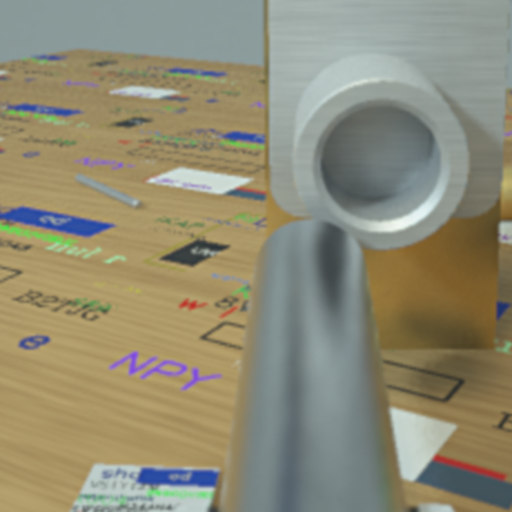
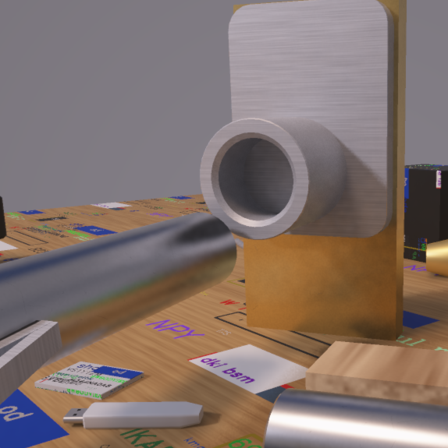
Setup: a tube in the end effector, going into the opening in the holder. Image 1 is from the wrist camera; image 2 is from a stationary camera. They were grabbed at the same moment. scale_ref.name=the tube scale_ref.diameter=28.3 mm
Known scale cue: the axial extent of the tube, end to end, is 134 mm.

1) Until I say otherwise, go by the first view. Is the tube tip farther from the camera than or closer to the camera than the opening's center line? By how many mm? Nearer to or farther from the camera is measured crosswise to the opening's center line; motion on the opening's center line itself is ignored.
Farther, 23.2 mm

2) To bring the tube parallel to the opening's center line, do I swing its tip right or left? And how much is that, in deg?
0°

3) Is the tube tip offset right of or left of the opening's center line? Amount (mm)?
Left, 21.0 mm

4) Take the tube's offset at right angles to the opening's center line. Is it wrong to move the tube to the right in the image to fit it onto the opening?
No
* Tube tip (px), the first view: (310, 273)
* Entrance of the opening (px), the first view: (381, 166)
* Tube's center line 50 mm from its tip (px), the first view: (311, 364)
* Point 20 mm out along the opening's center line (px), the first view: (387, 188)
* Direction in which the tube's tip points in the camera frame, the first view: [0.00, -0.21, 0.98]
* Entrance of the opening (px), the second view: (252, 180)
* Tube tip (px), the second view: (203, 249)
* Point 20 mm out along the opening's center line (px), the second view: (227, 185)
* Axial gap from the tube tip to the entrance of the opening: 7.8 mm
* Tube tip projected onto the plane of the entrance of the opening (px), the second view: (213, 245)
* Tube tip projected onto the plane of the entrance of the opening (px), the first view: (310, 262)
